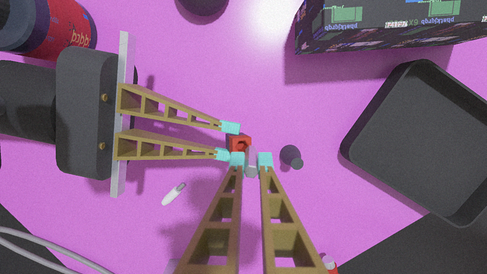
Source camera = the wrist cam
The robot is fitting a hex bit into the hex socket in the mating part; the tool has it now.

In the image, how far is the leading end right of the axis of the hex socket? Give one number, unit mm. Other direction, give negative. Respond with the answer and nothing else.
5.3

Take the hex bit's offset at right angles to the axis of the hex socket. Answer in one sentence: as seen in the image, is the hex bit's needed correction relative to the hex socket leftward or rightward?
Its needed correction is leftward.

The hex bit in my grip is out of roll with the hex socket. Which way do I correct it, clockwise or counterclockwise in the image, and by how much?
Counterclockwise, by 11°.

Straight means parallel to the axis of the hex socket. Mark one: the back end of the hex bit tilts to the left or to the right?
left

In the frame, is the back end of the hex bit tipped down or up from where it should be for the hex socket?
down

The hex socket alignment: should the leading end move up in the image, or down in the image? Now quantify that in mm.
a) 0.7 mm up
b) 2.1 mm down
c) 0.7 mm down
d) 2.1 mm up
d

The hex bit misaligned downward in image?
Yes
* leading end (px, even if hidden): (251, 150)
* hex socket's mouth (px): (242, 146)
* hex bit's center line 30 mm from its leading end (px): (251, 167)
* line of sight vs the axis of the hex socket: 20 deg
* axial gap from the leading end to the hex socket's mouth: 3.6 mm
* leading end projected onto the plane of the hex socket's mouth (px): (249, 149)
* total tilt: 19 deg
